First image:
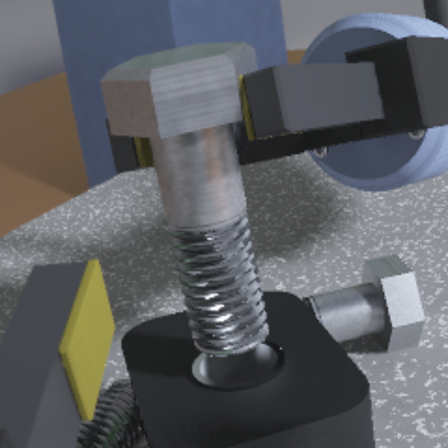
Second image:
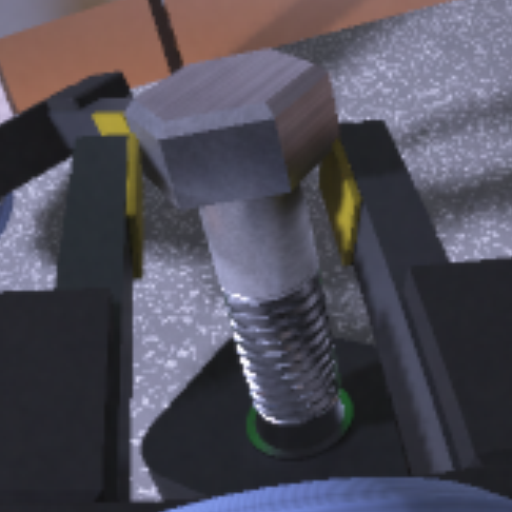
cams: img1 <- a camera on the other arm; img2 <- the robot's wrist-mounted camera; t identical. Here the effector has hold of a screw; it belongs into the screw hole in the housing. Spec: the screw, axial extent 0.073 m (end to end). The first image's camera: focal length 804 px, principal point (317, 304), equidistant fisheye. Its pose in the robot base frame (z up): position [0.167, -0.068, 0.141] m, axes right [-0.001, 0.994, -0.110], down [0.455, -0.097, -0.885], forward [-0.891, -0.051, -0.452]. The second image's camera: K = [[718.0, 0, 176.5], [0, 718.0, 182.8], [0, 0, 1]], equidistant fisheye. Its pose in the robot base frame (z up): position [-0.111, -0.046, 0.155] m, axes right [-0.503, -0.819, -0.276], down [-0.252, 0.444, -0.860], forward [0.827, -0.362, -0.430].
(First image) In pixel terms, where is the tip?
(231, 338)
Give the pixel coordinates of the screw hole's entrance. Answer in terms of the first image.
(238, 361)
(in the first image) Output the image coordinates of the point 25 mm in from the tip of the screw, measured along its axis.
(213, 249)
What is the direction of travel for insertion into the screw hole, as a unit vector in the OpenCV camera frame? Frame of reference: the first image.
[0.11, 0.89, 0.45]
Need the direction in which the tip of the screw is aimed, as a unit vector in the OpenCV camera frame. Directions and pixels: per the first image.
[0.13, 0.89, 0.45]
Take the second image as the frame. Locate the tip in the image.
(297, 394)
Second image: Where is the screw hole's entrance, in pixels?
(298, 416)
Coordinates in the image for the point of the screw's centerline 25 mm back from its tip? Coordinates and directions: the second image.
(277, 306)
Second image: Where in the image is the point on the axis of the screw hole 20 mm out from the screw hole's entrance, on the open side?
(282, 352)
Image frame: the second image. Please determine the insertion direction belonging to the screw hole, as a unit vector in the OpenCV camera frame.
[0.28, 0.86, 0.43]
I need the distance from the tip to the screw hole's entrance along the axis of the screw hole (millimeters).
7
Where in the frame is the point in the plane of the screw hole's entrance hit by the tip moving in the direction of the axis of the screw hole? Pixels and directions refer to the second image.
(302, 415)
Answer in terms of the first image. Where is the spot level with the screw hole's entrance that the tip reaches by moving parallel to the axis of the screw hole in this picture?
(235, 361)
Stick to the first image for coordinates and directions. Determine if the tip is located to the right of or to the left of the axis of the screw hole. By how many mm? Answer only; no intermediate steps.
1 mm left
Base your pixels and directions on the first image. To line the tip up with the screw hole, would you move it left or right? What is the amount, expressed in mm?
1 mm right
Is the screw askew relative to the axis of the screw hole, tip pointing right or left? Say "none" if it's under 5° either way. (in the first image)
none
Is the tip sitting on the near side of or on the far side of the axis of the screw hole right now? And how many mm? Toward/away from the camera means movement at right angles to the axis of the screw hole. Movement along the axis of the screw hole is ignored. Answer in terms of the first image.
1 mm to the far side
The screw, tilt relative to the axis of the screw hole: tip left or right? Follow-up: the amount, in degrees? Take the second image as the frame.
1° left
